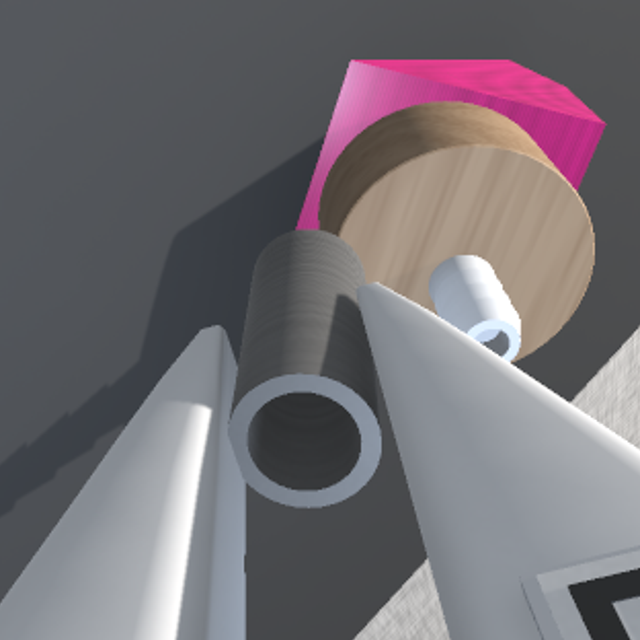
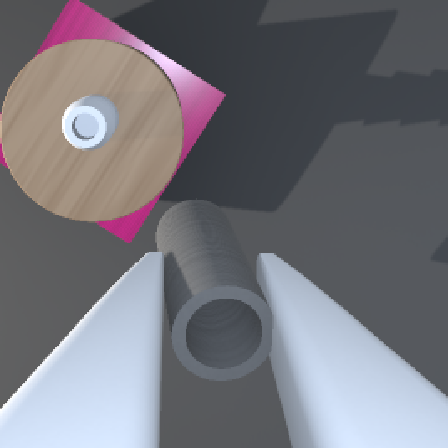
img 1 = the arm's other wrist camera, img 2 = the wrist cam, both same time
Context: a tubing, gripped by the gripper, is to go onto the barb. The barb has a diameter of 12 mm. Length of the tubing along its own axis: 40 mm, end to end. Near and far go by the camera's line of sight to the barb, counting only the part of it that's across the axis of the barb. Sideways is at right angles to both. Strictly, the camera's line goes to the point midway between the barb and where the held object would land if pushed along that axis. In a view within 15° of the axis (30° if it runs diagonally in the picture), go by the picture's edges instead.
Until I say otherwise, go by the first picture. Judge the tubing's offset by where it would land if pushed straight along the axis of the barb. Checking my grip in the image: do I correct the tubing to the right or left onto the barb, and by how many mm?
Right, 23 mm
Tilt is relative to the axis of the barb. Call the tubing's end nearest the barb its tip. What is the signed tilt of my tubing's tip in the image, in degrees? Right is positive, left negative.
5°
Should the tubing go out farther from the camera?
Yes
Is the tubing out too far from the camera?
No
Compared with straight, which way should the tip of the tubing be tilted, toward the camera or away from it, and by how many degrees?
Toward the camera, 7°
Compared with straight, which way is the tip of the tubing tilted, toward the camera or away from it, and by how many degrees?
Away from the camera, 7°
